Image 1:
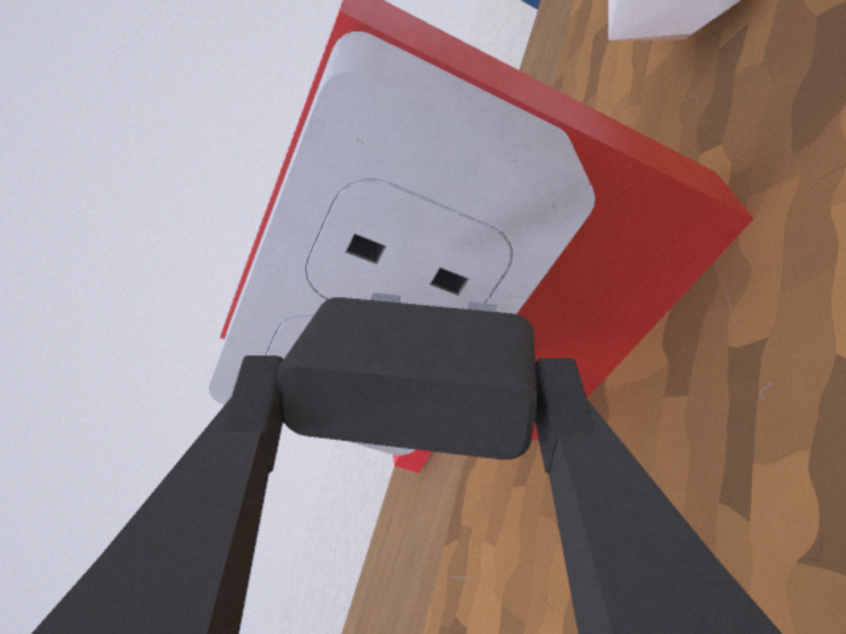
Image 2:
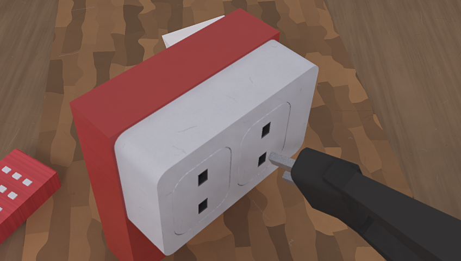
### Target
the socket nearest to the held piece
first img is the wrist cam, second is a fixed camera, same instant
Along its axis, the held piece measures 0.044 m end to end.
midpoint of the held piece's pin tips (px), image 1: [434, 305]
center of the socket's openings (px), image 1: [408, 265]
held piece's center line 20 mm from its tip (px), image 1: [422, 346]
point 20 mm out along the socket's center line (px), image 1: [408, 318]
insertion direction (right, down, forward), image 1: [-0.02, -0.64, 0.77]
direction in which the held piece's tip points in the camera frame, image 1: [0.14, -0.44, 0.89]
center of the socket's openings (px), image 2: [264, 145]
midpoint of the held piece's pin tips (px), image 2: [278, 167]
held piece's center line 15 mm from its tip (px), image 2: [304, 177]
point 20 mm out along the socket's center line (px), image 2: [294, 168]
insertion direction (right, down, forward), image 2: [-0.71, -0.54, 0.46]
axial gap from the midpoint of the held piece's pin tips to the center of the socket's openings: 11.0 mm
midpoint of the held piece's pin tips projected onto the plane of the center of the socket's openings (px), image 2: [261, 154]
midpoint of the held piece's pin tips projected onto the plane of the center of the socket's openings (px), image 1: [432, 277]
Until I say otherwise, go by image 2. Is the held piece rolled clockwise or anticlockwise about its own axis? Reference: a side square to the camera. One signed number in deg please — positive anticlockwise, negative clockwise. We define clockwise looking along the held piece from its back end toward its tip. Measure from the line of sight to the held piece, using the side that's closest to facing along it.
-16
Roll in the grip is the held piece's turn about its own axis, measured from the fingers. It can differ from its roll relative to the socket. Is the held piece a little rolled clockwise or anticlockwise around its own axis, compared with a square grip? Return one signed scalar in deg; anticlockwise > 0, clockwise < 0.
-1
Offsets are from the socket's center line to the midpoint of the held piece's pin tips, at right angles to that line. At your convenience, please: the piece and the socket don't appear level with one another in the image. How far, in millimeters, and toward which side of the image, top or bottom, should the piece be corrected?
Toward the top, 4.4 mm
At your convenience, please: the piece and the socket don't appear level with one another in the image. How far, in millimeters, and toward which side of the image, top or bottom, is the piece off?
Toward the bottom, 4.4 mm
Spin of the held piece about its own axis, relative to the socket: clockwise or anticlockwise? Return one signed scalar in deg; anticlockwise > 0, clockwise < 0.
+24
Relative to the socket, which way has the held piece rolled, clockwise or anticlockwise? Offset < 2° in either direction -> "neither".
anticlockwise
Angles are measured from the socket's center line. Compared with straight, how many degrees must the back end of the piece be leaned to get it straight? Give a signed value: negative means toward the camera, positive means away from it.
+7°
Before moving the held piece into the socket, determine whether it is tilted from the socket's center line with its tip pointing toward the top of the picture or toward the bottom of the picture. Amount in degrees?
15° down
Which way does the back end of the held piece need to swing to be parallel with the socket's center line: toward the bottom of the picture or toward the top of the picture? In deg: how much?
15° down
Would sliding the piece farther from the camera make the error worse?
Yes
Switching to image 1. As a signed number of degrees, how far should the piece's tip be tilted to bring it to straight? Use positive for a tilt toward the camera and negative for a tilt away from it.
+14°
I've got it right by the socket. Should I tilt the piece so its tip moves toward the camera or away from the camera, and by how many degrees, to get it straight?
Tip toward the camera, 14°
